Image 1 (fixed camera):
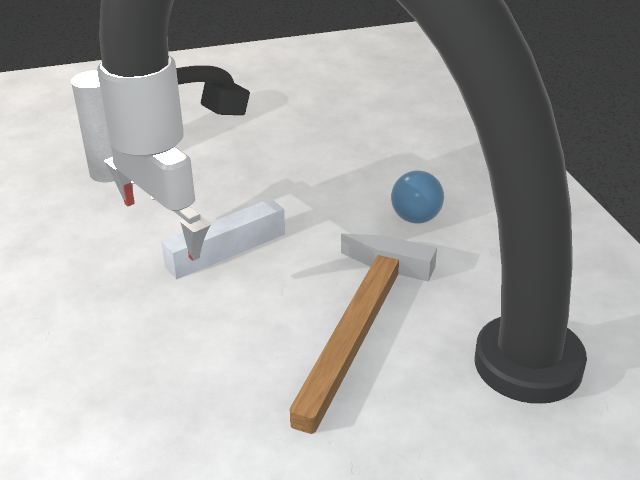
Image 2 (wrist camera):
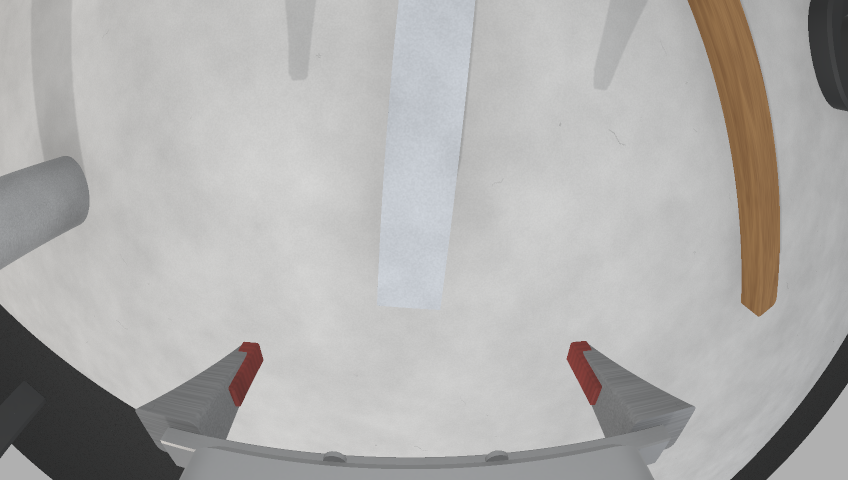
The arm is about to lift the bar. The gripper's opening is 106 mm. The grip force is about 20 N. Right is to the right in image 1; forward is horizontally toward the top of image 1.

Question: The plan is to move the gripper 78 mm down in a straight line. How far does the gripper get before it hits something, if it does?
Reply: About 56 mm
